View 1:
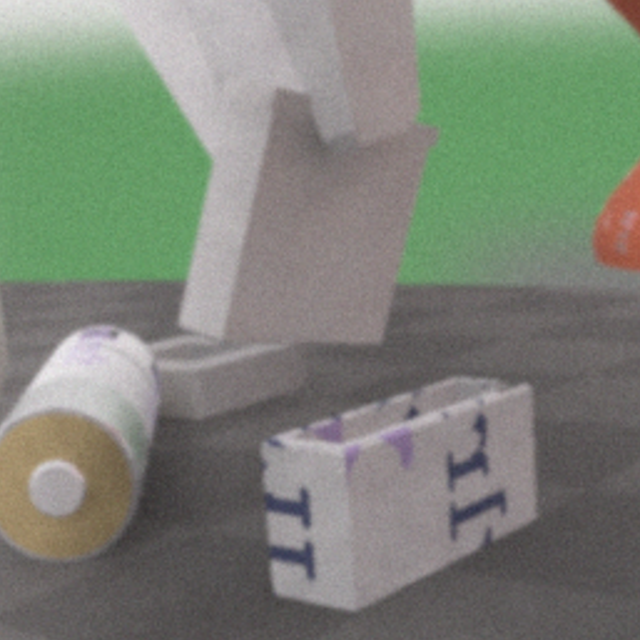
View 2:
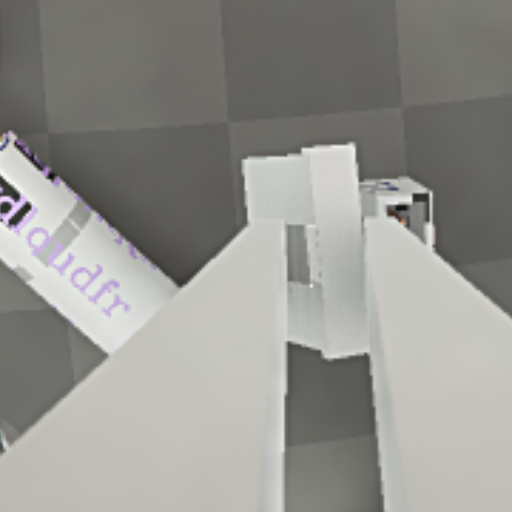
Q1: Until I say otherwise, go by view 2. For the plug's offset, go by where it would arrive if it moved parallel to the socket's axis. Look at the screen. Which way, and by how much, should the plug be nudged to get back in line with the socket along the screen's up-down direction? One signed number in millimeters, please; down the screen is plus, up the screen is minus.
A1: +8.0 mm
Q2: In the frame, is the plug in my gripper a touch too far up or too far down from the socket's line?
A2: up
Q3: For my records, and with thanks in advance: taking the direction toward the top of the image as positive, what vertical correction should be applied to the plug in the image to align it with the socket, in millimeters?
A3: -8.0 mm
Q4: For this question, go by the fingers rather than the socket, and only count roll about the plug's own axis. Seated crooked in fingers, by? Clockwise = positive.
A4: -4°
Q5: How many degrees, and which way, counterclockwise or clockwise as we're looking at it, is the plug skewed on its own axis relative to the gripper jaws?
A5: 4 degrees counterclockwise
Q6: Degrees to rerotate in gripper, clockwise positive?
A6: +4°
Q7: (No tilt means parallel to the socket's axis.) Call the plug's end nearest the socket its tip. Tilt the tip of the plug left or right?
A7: Right
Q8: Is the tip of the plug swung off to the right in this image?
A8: No.
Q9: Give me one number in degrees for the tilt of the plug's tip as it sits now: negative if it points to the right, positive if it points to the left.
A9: +13°
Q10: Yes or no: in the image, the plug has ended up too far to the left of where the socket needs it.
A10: Yes
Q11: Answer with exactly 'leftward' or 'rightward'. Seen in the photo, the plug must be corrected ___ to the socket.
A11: rightward
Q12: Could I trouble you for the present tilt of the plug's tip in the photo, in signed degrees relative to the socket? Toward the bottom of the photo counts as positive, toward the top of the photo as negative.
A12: +10°
